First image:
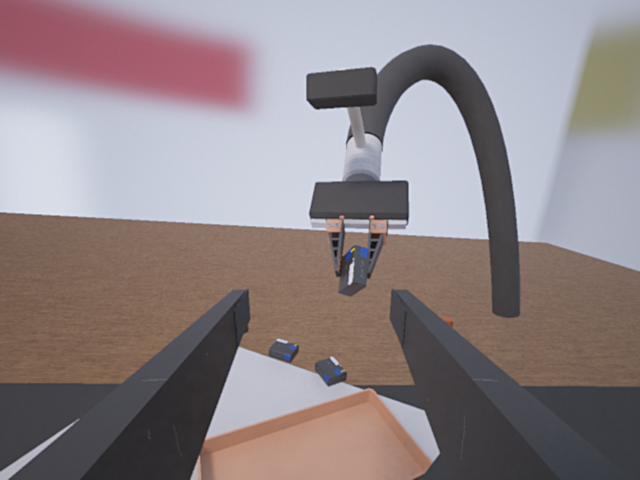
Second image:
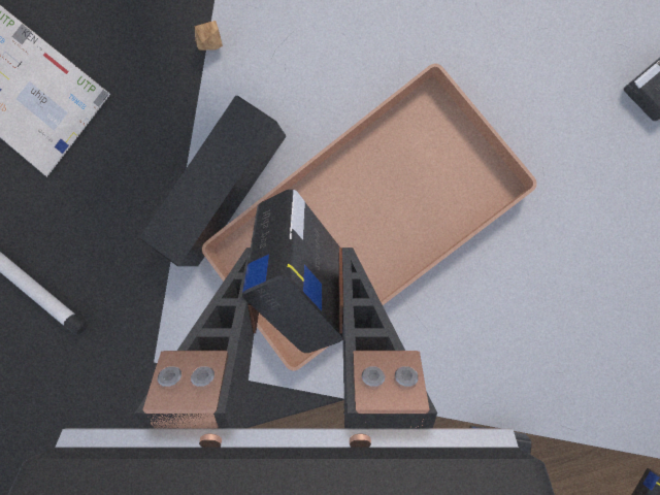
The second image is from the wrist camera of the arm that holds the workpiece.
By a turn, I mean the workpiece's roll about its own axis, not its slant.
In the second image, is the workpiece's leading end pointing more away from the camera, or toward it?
away
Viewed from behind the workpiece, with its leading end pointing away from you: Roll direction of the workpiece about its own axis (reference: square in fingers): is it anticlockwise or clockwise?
anticlockwise
